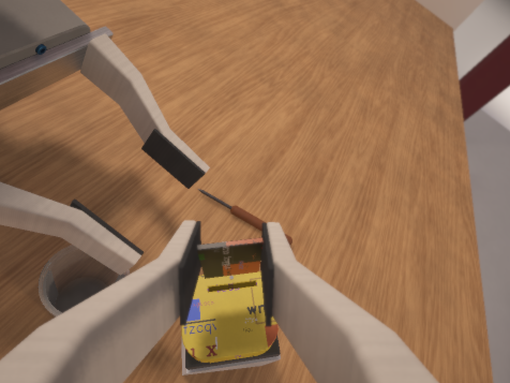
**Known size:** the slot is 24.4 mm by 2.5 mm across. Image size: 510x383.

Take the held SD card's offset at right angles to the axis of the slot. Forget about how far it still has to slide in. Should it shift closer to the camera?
No
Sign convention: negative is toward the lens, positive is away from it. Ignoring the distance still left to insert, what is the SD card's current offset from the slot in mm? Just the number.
-1.0
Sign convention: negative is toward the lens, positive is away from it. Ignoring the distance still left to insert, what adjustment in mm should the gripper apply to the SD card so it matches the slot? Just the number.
1.0
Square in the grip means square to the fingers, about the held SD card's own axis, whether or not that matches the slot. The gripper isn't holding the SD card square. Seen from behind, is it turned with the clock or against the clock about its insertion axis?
It's turned against the clock.
